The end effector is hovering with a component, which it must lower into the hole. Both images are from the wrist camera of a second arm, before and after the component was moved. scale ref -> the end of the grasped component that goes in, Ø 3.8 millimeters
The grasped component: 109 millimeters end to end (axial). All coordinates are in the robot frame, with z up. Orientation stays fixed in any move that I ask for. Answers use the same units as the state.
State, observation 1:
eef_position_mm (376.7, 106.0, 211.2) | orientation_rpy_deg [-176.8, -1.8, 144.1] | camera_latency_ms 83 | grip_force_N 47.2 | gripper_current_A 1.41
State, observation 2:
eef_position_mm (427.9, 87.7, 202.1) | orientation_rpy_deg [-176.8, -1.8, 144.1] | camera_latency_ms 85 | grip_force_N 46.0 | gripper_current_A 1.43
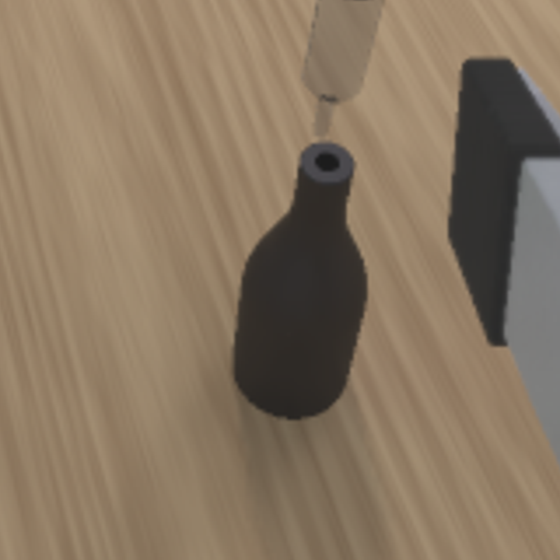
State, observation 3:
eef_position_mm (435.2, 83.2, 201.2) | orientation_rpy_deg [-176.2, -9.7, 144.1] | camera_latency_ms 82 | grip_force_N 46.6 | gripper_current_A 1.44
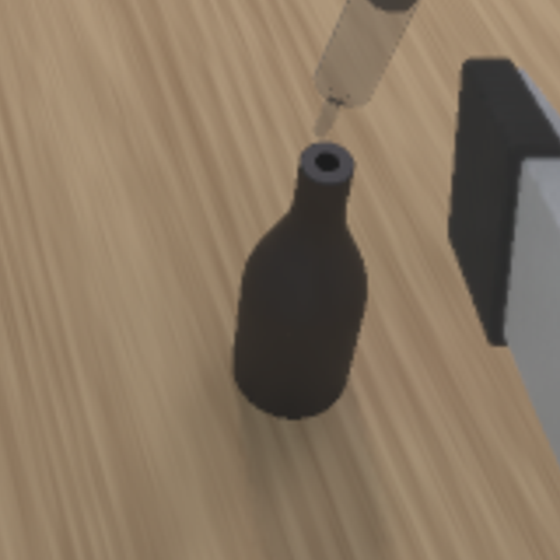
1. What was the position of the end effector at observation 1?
(376.7, 106.0, 211.2)
